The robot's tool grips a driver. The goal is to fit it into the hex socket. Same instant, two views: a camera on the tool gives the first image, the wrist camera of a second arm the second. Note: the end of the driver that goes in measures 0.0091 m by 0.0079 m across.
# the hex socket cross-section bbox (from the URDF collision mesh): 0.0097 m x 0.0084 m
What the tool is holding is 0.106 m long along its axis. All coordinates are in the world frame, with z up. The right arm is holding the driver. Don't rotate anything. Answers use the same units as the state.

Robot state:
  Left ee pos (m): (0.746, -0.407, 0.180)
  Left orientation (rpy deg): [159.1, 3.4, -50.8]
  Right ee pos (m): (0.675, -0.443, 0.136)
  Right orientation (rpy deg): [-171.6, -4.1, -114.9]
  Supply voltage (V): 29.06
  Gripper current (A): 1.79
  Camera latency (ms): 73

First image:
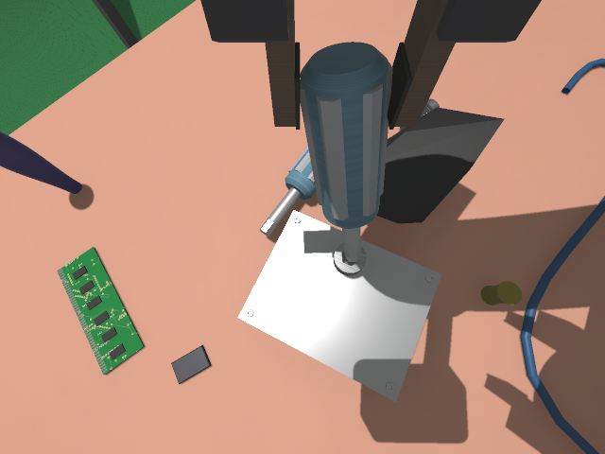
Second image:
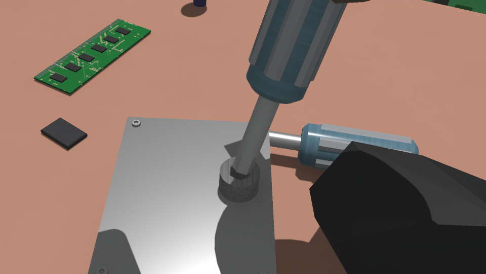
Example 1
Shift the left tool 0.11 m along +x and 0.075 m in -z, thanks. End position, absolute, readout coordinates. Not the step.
(0.856, -0.407, 0.105)

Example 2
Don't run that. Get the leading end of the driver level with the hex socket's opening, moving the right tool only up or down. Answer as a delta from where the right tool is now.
(0.000, 0.000, -0.002)
